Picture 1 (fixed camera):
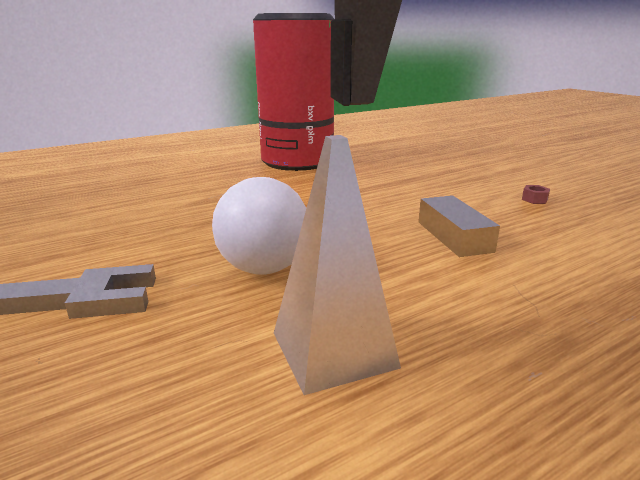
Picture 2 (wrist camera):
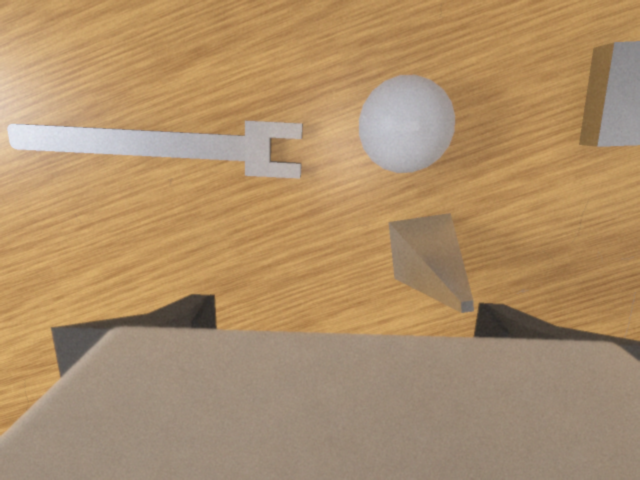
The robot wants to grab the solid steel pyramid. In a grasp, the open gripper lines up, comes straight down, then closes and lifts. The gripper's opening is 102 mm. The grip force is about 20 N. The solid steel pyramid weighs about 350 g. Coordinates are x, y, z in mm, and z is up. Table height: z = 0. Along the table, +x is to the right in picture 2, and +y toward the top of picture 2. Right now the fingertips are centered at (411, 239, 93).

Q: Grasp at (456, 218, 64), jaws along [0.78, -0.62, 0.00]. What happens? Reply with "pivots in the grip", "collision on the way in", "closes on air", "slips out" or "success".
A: closes on air
